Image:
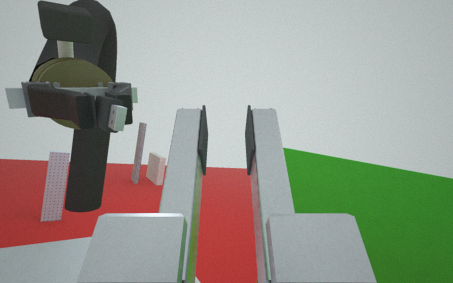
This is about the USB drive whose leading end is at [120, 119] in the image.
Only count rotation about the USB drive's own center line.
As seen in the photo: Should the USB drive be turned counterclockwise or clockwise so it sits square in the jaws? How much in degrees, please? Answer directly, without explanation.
counterclockwise, 14°

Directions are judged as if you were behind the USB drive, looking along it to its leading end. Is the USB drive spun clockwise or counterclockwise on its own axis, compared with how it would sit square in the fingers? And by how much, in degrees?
counterclockwise, 14°

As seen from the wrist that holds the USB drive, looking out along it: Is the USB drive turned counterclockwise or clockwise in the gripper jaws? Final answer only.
counterclockwise
